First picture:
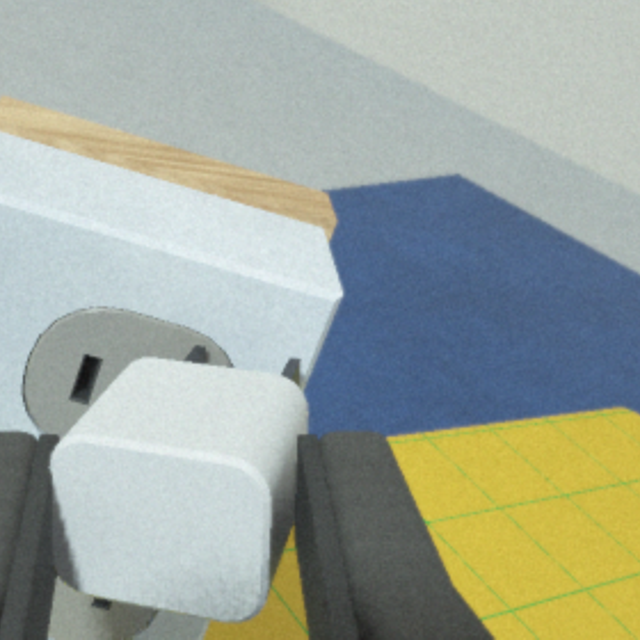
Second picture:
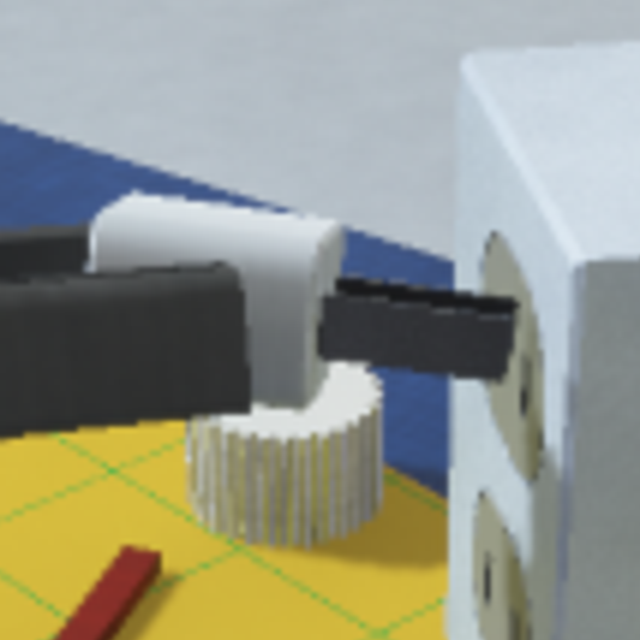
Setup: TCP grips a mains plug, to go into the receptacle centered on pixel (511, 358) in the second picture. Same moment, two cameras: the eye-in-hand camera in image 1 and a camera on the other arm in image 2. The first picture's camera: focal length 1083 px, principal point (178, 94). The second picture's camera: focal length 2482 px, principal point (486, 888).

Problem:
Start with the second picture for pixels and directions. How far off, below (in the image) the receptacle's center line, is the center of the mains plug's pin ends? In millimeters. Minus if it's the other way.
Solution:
-1.9
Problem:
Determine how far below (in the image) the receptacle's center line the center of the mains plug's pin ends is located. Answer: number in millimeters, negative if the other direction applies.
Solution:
-1.9
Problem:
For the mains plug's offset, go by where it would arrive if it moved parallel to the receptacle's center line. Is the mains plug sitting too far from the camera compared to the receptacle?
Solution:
No
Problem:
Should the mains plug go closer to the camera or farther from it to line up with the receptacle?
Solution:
Farther
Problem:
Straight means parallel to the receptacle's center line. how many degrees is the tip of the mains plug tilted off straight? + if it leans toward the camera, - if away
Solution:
+14°
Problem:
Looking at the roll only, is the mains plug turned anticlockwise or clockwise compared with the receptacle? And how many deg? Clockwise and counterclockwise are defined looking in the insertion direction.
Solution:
18° anticlockwise
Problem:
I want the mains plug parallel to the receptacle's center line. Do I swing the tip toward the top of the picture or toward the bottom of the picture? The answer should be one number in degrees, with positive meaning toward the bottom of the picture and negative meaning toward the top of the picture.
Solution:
-12
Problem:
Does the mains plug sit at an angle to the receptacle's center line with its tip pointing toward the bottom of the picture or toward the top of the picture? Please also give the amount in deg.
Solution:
12° down
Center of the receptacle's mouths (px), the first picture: (130, 392)
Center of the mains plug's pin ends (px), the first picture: (247, 373)
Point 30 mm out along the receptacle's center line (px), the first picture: (119, 544)
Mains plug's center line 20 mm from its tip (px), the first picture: (209, 438)
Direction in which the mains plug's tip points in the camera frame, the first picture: [0.28, -0.12, 0.95]
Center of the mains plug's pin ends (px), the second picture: (512, 340)
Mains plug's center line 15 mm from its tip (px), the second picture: (364, 320)
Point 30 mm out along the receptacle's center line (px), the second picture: (231, 382)
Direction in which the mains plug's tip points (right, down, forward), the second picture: [0.99, 0.14, -0.01]
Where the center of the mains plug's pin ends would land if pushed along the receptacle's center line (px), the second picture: (545, 337)
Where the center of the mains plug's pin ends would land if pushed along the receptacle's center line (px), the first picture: (245, 360)
